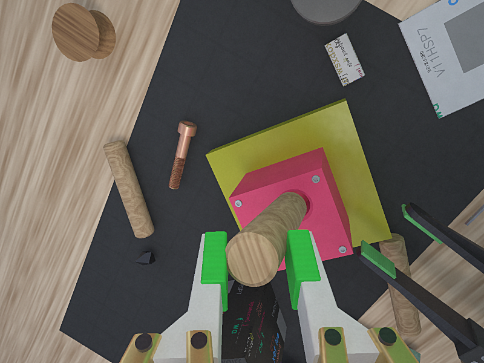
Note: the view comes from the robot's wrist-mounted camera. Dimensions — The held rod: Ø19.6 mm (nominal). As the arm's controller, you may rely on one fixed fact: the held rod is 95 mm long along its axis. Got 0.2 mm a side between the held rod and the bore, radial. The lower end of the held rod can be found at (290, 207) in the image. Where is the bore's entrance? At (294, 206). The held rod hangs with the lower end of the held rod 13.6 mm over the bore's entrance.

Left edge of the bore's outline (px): (279, 202)
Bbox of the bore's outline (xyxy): [279, 192, 310, 219]
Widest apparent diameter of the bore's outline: 31 px
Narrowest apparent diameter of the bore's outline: 28 px

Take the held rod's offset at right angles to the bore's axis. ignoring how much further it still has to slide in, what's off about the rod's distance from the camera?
it's too close

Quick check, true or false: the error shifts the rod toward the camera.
True

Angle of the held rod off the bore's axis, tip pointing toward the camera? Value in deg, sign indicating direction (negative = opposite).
-12

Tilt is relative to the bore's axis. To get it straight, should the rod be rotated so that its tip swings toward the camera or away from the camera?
Toward the camera

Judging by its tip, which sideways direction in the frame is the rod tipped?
Right

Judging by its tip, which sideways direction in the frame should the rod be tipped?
Left
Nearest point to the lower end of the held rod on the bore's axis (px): (292, 215)
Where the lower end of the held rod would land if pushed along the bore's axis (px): (292, 198)
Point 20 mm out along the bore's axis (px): (291, 219)
